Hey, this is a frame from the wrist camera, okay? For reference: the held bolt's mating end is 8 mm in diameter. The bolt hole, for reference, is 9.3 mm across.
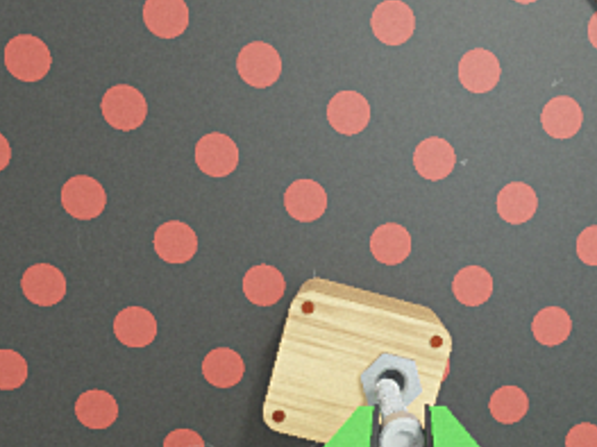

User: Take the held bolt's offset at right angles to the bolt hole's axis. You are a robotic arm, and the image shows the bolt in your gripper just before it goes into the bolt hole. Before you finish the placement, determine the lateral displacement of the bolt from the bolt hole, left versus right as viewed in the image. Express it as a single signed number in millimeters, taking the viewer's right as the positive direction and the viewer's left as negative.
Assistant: -2 mm
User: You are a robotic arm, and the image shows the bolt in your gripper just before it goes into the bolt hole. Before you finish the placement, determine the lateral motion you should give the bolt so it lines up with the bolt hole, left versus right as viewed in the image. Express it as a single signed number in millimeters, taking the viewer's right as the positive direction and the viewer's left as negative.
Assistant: +2 mm
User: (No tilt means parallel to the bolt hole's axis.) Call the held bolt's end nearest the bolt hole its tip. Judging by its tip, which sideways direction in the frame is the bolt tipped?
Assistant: Left
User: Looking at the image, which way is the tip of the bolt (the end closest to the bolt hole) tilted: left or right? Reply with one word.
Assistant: left
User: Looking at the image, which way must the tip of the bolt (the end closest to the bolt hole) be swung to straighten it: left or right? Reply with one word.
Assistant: right
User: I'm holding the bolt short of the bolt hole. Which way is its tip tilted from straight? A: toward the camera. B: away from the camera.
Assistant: A
